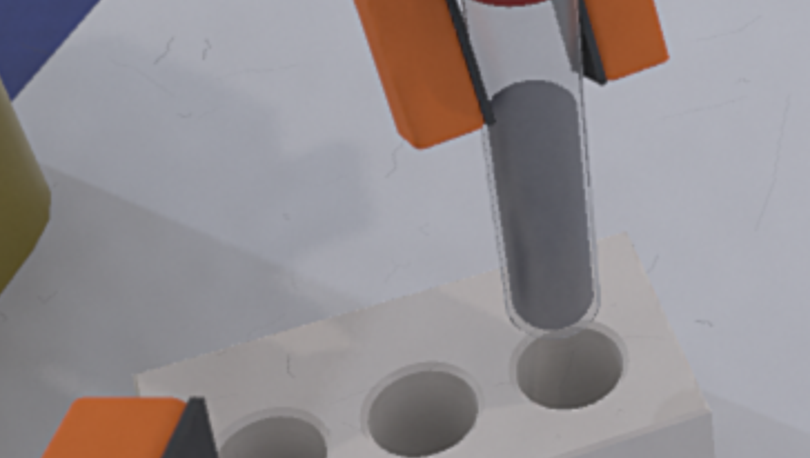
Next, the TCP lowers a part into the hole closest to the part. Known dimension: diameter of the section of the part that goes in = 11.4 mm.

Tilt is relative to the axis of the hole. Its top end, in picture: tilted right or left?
right
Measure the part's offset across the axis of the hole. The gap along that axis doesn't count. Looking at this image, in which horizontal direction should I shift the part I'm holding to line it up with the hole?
To the right.
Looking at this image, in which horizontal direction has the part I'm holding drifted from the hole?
To the left.
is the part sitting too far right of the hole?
no
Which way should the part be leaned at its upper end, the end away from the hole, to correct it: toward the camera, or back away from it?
Back away from it
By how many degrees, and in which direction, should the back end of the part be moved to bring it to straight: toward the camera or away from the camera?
2°, away from the camera
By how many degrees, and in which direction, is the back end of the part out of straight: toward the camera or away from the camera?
2°, toward the camera
